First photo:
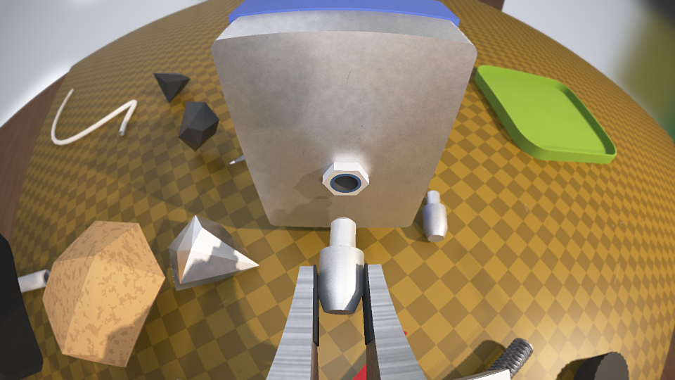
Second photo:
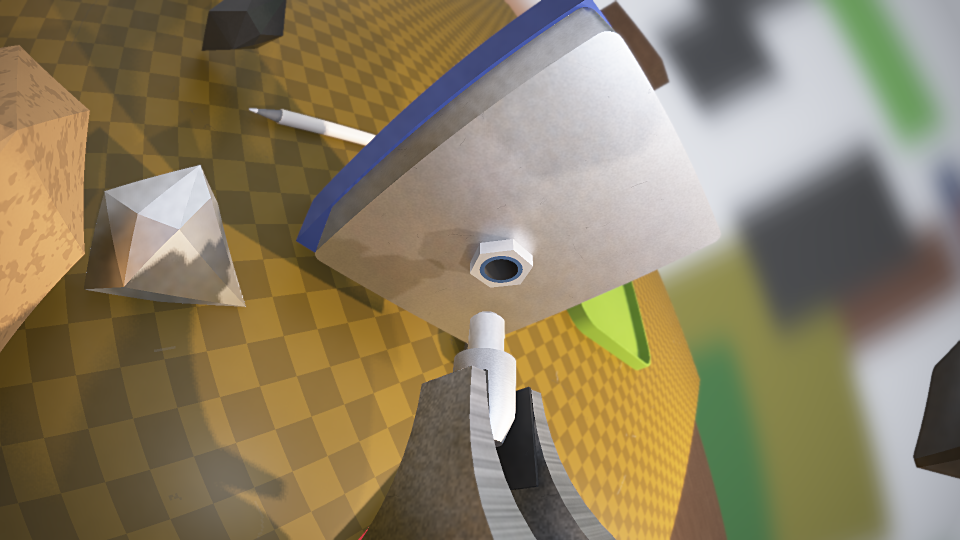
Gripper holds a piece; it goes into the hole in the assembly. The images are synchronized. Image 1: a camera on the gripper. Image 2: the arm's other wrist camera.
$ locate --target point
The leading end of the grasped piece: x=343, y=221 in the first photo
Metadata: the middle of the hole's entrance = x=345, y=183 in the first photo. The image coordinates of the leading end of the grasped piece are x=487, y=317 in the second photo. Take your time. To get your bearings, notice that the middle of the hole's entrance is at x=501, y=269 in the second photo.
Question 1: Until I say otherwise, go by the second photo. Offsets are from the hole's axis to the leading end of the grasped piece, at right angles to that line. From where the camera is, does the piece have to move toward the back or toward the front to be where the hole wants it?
front
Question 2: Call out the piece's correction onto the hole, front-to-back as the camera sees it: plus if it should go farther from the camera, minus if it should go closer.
-2 mm
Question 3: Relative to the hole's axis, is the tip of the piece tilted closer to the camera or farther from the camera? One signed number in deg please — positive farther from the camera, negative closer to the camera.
1
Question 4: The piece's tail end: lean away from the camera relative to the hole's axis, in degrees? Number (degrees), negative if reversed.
-1
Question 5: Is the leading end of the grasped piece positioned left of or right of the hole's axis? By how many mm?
left, 4 mm
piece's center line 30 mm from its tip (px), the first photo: x=339, y=295
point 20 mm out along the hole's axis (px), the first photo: x=346, y=225
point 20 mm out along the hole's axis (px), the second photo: x=502, y=327
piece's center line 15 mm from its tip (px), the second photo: x=484, y=365
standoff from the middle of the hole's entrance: 15 mm
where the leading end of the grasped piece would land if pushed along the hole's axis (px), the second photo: x=487, y=274
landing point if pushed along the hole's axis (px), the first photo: x=343, y=190
